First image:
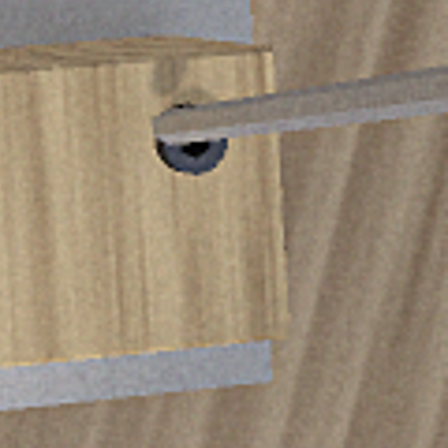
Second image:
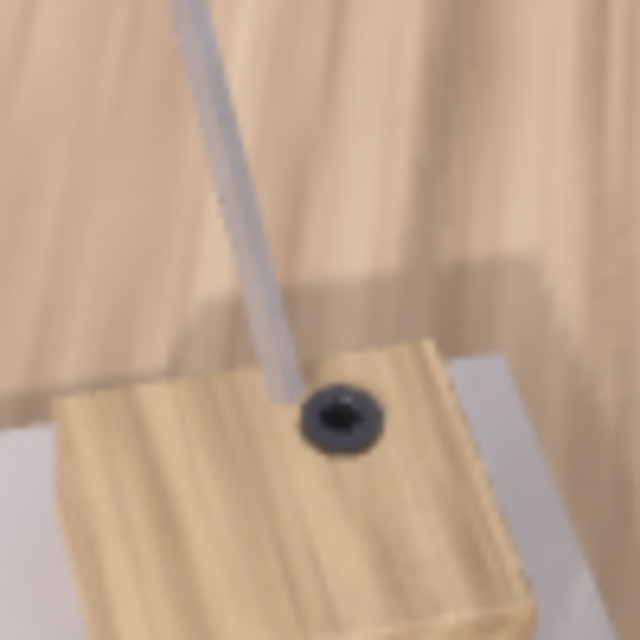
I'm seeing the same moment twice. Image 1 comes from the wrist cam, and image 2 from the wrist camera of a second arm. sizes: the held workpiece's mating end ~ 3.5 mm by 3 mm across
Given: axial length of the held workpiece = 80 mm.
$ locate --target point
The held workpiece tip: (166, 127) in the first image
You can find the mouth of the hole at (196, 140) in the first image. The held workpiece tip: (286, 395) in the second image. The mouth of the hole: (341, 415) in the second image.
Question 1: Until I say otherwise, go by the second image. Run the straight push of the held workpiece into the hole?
No. Swing the held workpiece's back end 14° right and 10° to the near side, pivoting on its tip. Twist it 4° counterclockwise, as seen from its back end. Move the held workpiece 4.8 mm right and 0.6 mm to the near side. Then push it straight in.
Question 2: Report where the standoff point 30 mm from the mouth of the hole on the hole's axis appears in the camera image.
(358, 158)
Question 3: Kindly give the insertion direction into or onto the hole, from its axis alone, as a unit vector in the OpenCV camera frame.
[-0.01, 0.72, 0.69]
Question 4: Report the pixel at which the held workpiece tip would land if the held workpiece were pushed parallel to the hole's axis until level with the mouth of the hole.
(286, 407)
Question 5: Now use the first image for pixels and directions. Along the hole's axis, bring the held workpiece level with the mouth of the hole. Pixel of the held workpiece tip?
(155, 125)
